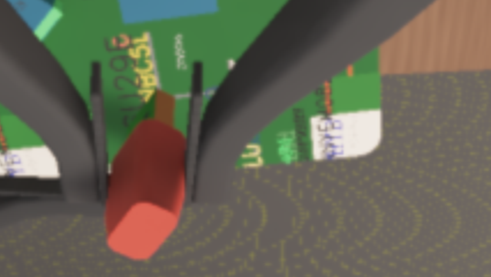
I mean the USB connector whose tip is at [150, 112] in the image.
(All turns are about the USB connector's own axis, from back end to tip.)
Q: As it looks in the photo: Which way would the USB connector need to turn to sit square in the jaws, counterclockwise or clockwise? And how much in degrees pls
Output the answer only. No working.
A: 29° counterclockwise
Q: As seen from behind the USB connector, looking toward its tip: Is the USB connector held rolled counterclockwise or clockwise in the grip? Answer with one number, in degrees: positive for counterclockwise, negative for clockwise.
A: -29
